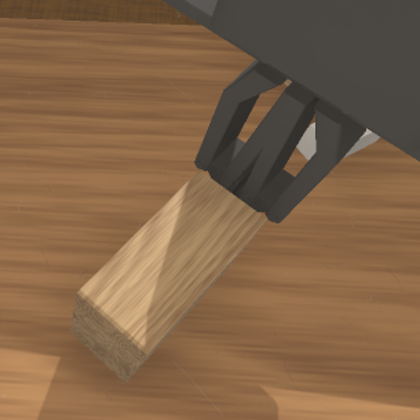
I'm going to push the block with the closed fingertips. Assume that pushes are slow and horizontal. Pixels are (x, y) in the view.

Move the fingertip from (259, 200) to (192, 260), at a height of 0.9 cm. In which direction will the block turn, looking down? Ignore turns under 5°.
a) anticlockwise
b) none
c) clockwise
b
